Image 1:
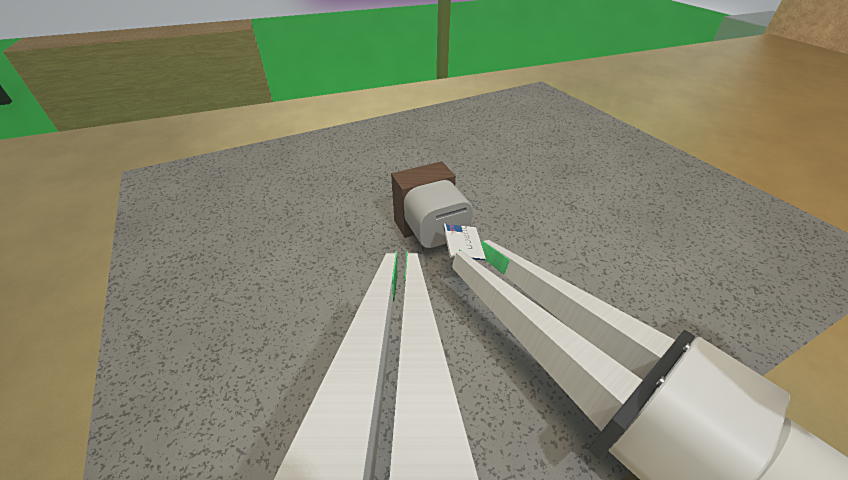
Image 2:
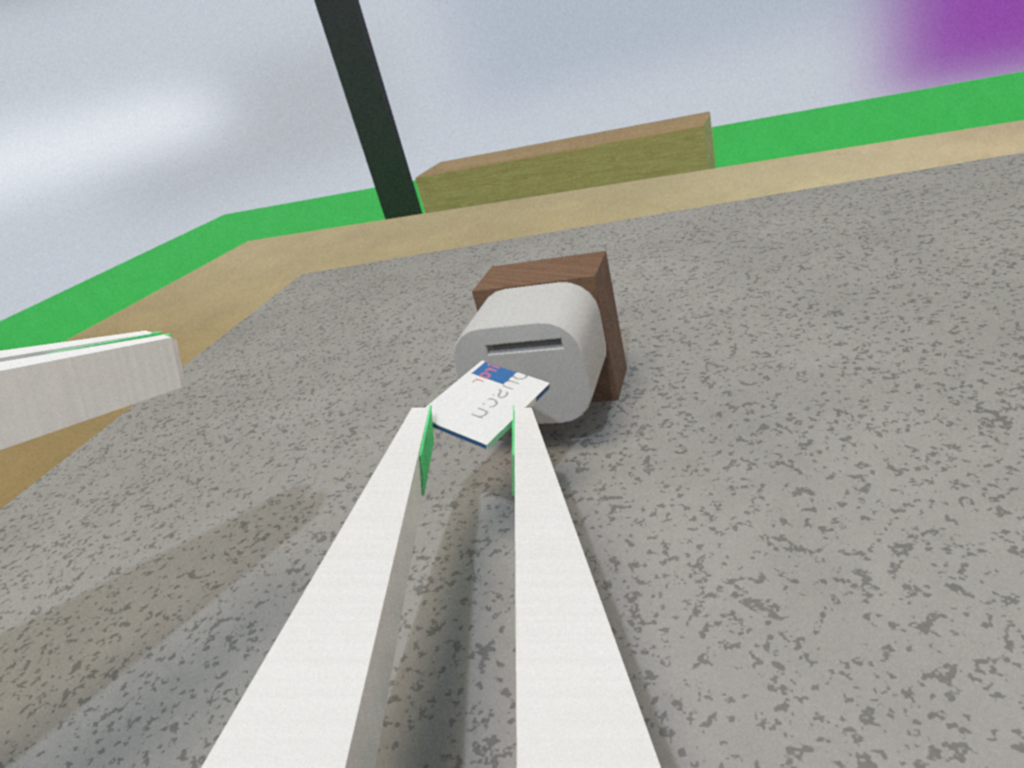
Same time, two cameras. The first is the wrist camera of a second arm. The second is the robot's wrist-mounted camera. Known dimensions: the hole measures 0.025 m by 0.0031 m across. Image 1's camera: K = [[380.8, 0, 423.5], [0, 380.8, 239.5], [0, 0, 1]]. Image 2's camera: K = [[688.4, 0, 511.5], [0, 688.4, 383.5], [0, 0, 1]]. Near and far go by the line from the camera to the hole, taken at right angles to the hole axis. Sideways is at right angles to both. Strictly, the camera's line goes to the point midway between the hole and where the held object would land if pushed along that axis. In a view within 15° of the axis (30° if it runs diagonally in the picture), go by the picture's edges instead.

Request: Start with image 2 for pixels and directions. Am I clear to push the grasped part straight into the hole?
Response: No. Tilt the grasped part's tail end 14 deg right and 11 deg closer to the camera, pivoting on its leading end. Roll it 13 deg counterclockwise, as seen from its tail end. Move the grasped part 2 mm left and 2 mm closer to the camera. Then guide it straight in.
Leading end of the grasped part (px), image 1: [459, 226]
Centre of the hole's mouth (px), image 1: [451, 213]
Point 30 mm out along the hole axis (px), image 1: [471, 238]
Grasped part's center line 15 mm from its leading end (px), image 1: [463, 240]
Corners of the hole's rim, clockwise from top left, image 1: [436, 216], [466, 207], [466, 210], [436, 219]
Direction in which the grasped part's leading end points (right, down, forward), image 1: [-0.10, -0.67, 0.73]
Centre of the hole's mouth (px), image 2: [523, 346]
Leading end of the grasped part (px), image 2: [515, 374]
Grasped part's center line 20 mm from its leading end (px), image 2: [476, 409]
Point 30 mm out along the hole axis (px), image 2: [496, 396]
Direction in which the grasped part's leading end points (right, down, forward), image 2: [0.55, -0.50, 0.67]
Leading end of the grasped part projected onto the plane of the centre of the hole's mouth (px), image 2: [525, 354]
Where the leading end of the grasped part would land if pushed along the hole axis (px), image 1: [451, 216]
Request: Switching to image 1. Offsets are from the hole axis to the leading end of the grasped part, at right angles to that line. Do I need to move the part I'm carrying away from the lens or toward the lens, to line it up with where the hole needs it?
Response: I need to move it toward the lens.
